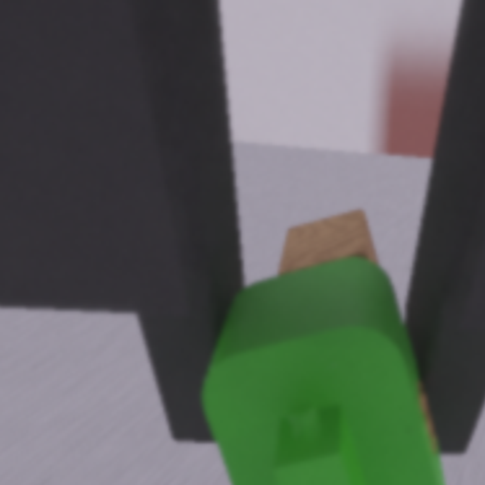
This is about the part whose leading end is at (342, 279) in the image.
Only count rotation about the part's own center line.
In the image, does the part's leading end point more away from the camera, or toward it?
away
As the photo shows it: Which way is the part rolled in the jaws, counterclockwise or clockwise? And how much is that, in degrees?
counterclockwise, 18°
